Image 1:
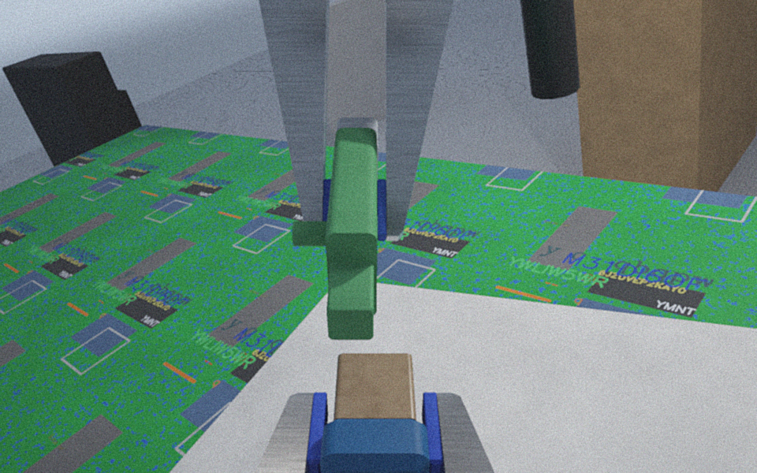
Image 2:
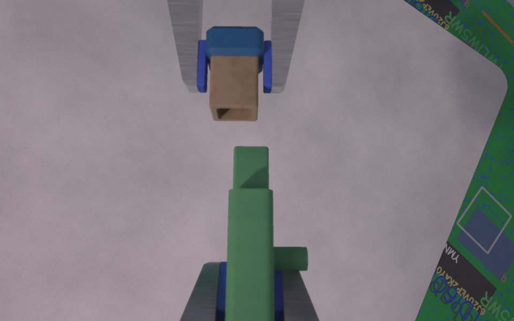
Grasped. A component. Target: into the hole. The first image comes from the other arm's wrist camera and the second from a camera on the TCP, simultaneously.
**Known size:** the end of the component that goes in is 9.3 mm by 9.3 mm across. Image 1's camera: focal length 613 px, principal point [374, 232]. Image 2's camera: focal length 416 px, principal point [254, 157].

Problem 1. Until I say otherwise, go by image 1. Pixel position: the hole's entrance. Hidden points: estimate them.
[374, 377]

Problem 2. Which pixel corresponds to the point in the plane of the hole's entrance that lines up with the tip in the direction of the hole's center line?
[348, 369]

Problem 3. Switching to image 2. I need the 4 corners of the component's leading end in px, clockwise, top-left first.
[234, 146], [267, 146], [266, 157], [235, 157]

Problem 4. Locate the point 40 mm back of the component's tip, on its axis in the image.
[249, 307]

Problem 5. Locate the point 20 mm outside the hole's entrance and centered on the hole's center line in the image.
[233, 183]

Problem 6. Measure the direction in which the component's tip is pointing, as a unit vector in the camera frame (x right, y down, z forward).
[0.01, -0.94, 0.33]

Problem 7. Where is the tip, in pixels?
[251, 151]

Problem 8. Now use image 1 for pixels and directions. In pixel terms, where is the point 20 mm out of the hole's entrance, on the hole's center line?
[374, 306]

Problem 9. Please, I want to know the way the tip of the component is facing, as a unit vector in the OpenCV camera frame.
[0.00, 0.64, -0.77]

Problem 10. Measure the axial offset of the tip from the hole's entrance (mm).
12 mm

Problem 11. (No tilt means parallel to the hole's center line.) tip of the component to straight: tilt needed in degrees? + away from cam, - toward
-5.8°

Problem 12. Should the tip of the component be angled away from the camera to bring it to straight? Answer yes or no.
no

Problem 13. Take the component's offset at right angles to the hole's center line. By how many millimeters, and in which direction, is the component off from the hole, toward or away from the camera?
2 mm toward the camera

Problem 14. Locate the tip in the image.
[350, 325]

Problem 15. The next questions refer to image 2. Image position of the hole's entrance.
[234, 114]

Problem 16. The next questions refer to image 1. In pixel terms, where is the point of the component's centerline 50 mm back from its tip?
[356, 180]

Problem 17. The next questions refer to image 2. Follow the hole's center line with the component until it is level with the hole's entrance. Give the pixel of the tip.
[251, 111]

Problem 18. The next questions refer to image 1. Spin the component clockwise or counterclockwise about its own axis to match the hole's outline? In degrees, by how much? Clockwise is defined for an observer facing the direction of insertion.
0.0 degrees

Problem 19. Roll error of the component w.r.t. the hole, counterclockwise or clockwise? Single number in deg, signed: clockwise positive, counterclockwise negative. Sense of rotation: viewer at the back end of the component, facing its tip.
0.0

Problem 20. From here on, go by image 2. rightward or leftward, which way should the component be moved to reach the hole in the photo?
leftward

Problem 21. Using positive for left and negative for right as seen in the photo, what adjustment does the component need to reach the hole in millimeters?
+5 mm
